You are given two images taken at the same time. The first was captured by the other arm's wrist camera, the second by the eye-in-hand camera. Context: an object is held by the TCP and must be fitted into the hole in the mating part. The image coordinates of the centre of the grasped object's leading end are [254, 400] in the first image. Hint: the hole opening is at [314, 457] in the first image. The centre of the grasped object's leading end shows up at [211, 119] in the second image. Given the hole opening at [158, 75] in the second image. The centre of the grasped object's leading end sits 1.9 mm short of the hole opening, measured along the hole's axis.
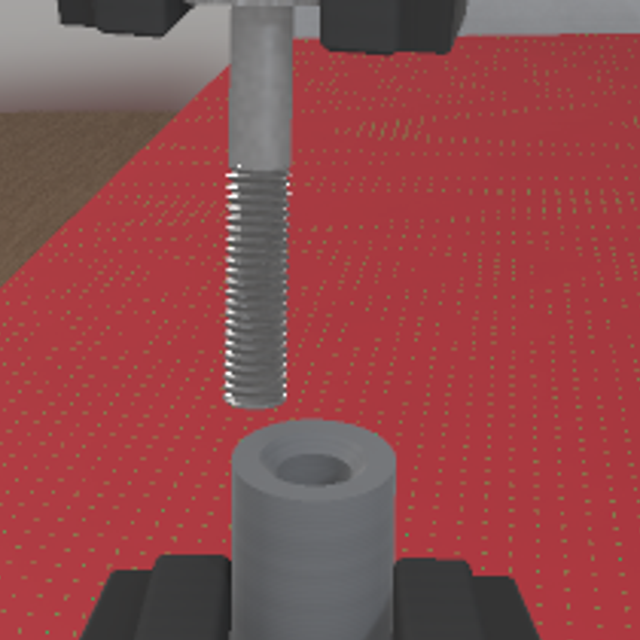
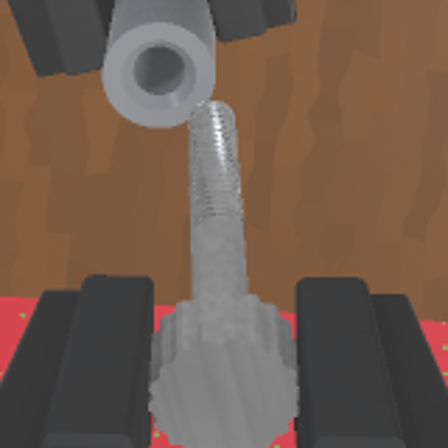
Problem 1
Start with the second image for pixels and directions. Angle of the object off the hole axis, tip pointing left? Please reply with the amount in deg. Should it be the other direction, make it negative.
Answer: 2

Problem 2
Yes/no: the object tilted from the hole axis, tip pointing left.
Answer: yes

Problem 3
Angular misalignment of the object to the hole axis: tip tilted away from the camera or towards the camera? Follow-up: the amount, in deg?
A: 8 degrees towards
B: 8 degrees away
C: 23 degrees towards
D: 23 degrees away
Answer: A

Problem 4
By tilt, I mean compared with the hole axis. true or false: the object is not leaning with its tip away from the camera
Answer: true

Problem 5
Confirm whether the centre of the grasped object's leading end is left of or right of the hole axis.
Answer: right

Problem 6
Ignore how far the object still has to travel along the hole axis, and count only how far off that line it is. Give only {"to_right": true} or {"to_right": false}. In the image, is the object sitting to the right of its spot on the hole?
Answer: {"to_right": true}

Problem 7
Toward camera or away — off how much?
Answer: 4 mm away from the camera.
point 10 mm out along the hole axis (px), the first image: [315, 326]
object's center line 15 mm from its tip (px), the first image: [258, 203]
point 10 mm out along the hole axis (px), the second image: [154, 123]
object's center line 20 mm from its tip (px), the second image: [218, 257]
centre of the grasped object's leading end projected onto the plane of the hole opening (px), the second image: [211, 110]
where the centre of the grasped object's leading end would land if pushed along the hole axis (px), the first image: [254, 423]

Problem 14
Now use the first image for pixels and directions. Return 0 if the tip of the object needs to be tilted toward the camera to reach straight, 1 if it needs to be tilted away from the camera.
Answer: 1

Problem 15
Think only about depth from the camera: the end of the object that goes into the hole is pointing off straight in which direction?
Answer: Toward the camera
